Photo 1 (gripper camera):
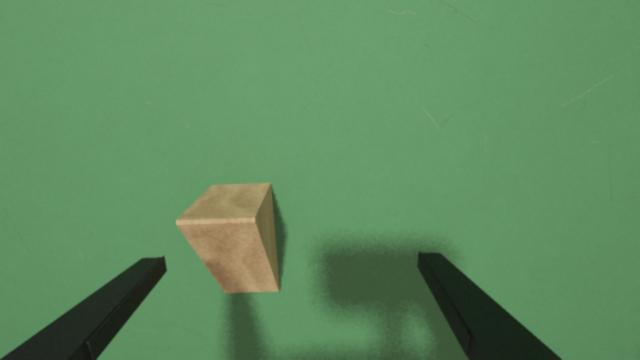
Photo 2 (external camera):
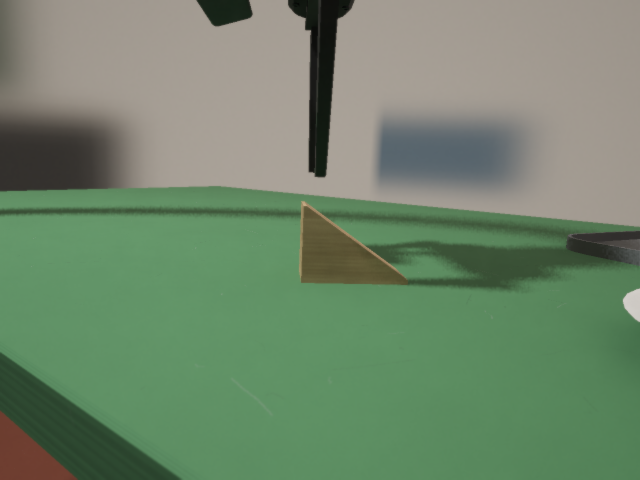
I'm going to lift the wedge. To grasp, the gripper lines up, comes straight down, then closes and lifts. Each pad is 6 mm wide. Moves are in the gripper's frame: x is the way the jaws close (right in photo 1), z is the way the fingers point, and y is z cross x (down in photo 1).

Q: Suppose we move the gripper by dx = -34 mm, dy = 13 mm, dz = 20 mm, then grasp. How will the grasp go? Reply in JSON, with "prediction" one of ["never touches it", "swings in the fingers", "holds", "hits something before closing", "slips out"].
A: {"prediction": "never touches it"}
